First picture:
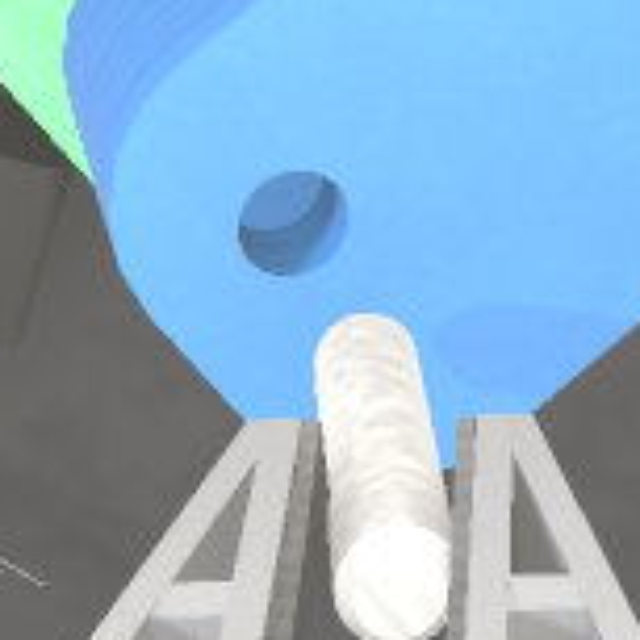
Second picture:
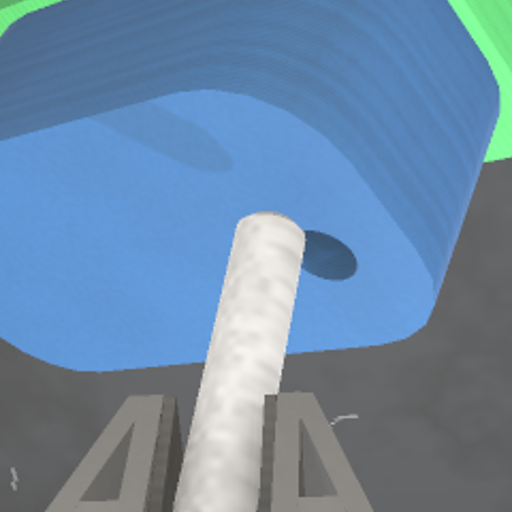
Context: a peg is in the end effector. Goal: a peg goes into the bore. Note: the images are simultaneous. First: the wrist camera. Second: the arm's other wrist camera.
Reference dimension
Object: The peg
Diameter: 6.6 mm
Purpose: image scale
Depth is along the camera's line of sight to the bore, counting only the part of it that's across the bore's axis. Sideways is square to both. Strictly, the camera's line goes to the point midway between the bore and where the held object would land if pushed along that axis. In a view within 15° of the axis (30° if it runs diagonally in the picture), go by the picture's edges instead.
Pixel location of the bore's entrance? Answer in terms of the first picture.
[293, 223]

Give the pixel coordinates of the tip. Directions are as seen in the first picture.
[365, 355]

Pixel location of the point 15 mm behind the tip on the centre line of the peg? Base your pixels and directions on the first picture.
[380, 463]

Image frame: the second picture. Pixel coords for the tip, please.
[272, 225]

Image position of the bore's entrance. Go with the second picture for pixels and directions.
[322, 255]

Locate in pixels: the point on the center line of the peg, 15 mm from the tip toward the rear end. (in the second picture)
[242, 371]

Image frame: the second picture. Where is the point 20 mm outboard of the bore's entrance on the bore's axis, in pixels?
[247, 427]

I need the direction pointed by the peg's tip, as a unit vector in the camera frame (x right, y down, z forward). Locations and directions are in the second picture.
[0.16, -0.72, 0.67]

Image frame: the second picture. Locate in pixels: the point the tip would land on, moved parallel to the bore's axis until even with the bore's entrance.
[287, 194]

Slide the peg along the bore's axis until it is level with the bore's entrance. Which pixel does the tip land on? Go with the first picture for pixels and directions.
[349, 326]

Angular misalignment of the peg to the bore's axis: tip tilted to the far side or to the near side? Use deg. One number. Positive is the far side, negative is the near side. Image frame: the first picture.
+10

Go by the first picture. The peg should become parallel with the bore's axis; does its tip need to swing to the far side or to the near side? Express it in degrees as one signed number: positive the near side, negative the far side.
+10

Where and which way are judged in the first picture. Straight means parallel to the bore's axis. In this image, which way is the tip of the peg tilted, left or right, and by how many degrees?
Right, 8 degrees

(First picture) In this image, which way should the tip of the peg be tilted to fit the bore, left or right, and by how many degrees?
Left, 8 degrees

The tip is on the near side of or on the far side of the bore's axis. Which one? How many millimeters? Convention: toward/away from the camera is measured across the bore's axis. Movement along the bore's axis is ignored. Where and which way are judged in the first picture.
Far side, 9 mm

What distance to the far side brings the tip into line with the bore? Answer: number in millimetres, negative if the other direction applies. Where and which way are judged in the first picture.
-9
